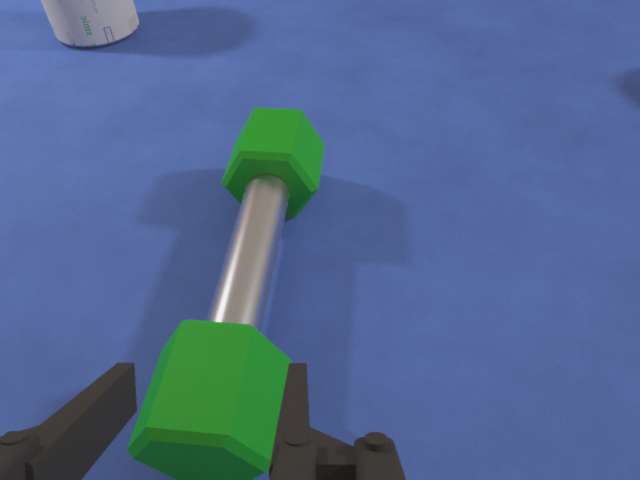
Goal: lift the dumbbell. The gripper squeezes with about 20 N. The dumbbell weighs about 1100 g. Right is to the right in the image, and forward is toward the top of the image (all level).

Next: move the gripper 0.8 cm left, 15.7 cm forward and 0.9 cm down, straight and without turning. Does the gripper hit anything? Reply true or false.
false

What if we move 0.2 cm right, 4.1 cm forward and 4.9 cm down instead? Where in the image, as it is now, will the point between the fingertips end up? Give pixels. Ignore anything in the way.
(251, 349)

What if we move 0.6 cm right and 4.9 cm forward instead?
(250, 257)
